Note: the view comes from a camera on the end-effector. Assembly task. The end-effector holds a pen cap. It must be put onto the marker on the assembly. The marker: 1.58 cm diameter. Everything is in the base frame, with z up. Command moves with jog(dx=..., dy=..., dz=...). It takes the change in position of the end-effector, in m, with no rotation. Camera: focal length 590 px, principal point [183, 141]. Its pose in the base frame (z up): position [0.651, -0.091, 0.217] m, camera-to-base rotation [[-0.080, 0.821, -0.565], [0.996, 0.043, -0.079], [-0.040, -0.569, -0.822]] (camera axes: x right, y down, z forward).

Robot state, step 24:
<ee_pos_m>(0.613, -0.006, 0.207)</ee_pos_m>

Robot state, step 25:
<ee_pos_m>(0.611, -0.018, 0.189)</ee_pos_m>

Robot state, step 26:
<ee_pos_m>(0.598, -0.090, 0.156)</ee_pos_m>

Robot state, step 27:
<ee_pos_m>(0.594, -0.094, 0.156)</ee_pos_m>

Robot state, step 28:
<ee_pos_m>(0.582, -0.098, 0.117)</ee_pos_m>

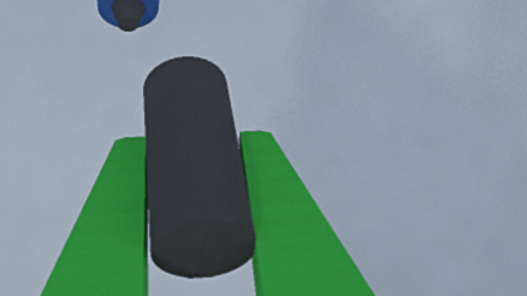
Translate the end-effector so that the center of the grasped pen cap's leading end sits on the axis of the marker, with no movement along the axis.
jog(dx=0.002, dy=-0.012, dz=0.005)

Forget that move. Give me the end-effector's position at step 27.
(0.594, -0.094, 0.156)
